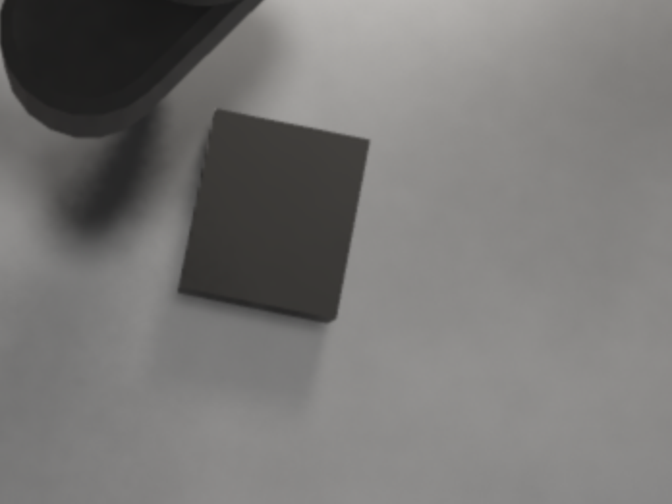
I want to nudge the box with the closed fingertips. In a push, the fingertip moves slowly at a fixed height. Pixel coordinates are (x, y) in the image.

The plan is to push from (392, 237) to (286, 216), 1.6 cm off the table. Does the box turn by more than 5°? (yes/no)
no
